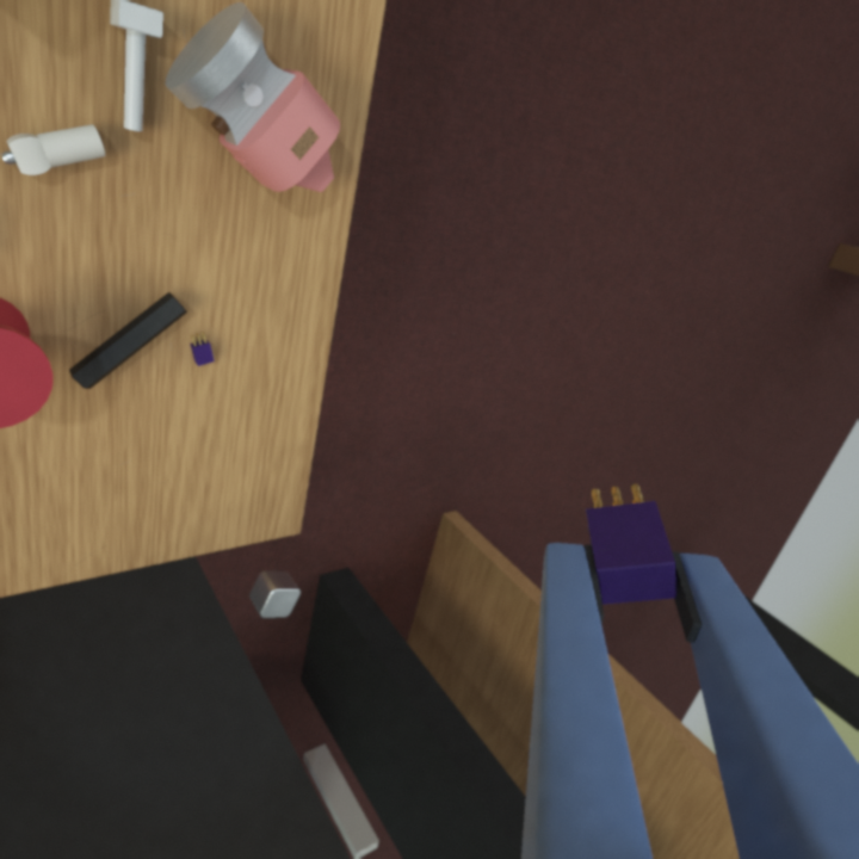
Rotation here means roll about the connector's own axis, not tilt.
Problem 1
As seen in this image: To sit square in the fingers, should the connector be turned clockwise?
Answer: yes
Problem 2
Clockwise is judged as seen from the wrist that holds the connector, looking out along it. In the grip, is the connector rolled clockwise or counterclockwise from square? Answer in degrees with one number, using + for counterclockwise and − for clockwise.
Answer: 15
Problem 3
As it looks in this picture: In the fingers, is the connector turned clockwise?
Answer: no
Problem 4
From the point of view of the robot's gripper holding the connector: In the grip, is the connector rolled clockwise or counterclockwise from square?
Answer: counterclockwise
